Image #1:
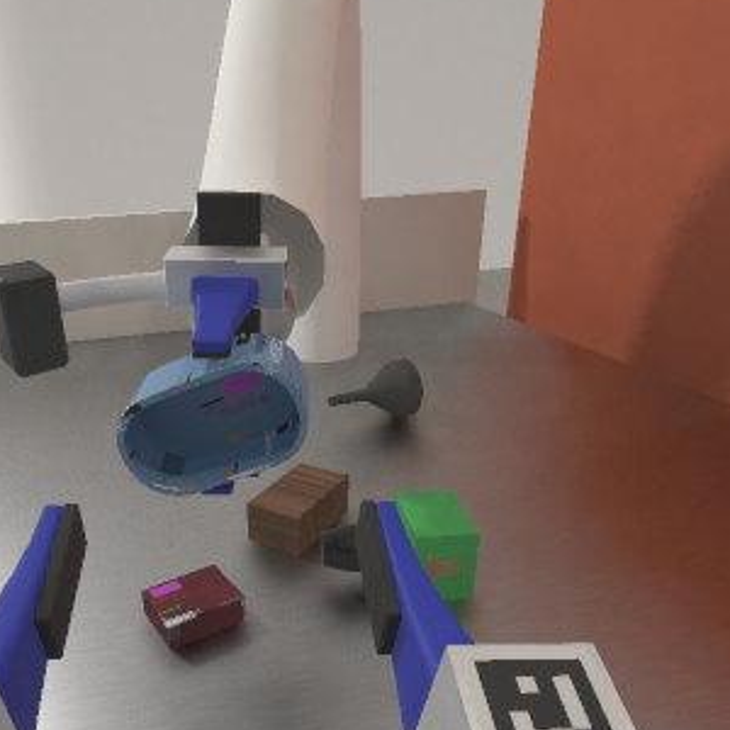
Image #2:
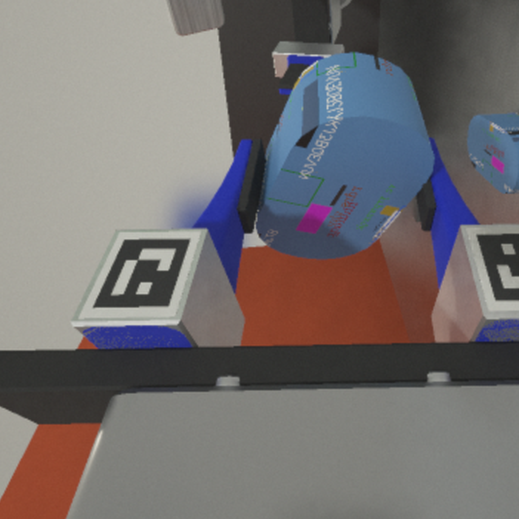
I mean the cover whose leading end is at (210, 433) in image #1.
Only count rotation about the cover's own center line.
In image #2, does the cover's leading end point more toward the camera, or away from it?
away
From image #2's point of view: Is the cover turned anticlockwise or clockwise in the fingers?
clockwise
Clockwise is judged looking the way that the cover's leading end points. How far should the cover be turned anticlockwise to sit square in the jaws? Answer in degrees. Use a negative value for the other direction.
24
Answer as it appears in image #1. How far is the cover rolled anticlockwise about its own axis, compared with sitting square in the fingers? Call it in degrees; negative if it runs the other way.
24
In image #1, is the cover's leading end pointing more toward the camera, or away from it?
toward
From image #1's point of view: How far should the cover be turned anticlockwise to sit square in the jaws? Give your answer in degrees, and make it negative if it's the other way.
-24
